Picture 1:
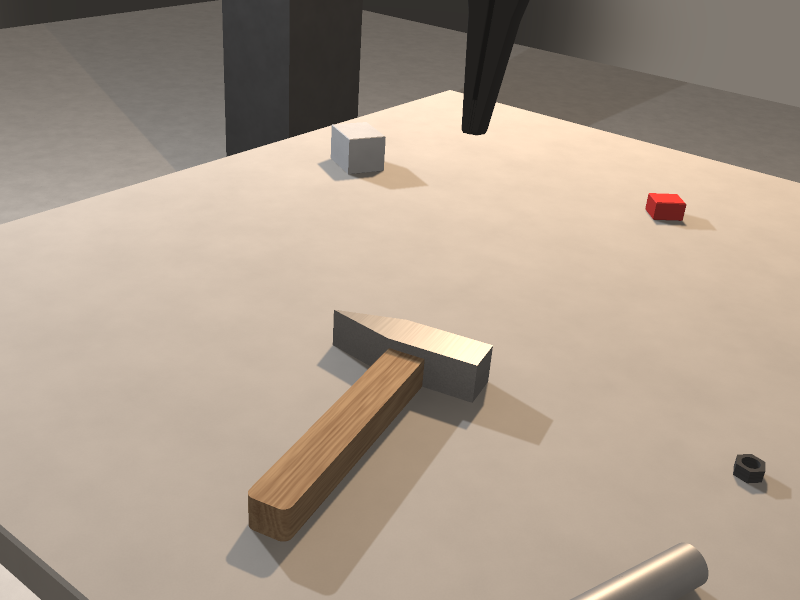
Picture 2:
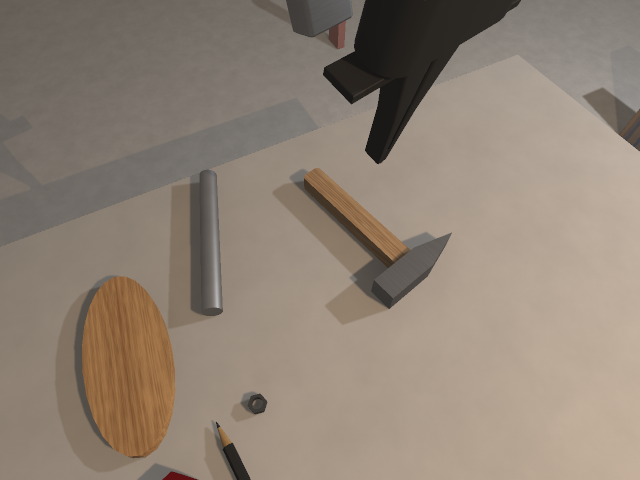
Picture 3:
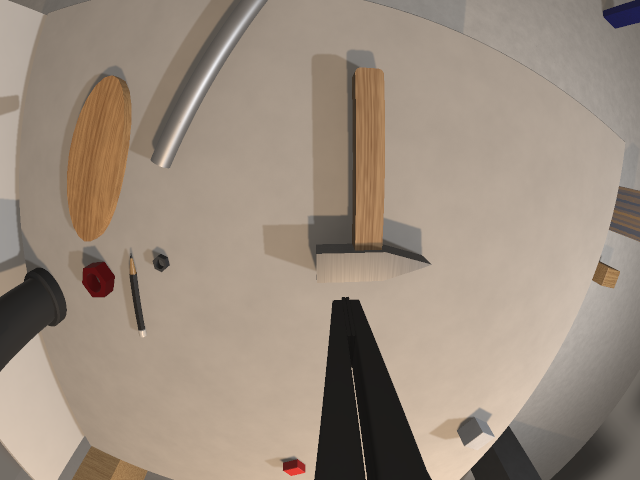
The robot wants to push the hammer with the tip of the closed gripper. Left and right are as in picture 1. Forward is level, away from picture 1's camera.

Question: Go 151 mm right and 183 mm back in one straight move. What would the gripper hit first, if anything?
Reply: Nothing
